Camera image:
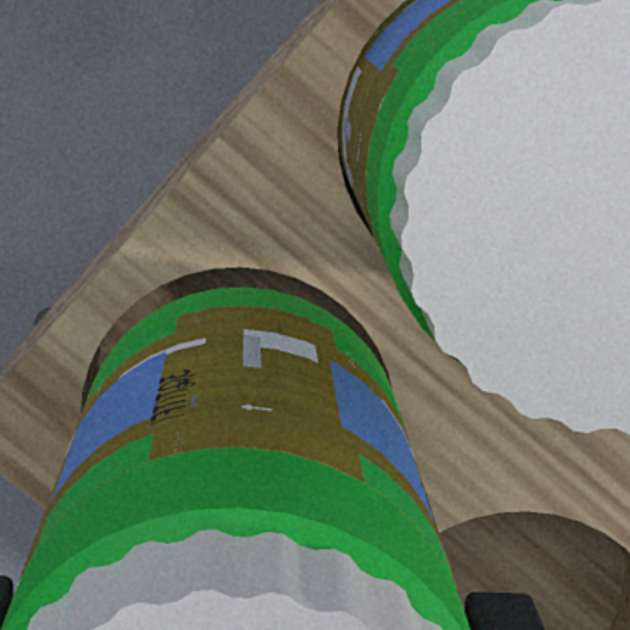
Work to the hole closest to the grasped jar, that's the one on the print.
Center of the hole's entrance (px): [237, 419]
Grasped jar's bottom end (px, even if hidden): [241, 436]
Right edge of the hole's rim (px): [395, 424]
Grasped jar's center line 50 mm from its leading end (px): [238, 576]
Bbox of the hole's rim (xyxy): [80, 267, 394, 563]
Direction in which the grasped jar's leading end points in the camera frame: [0.04, -0.20, 0.98]
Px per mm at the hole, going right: 5.3
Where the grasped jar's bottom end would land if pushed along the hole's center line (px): [241, 418]
